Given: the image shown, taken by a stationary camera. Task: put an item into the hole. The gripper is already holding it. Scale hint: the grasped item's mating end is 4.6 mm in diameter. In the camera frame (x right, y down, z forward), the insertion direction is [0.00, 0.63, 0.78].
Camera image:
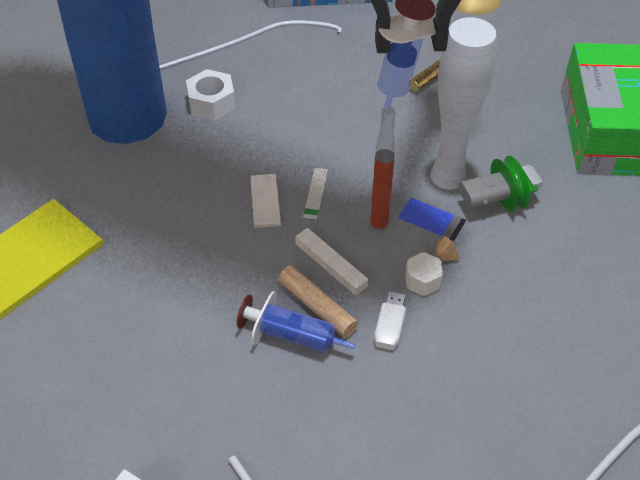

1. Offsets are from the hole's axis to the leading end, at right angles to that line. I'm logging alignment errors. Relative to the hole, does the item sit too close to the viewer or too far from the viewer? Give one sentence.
It sits too far from the viewer.
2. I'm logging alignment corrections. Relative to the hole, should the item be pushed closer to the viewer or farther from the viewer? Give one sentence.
It should be pushed closer to the viewer.
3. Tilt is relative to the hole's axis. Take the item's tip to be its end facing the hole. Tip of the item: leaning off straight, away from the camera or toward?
Toward
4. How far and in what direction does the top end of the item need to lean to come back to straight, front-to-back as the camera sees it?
2° toward the camera
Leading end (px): [386, 107]
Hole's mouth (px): [388, 110]
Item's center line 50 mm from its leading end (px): [403, 48]
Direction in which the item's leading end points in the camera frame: [-0.15, 0.63, 0.76]
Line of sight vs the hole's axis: 47 degrees
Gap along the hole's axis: 0 mm
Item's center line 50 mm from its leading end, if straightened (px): [391, 48]
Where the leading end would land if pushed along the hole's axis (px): [386, 107]
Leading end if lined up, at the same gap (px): [388, 110]
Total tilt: 9 degrees
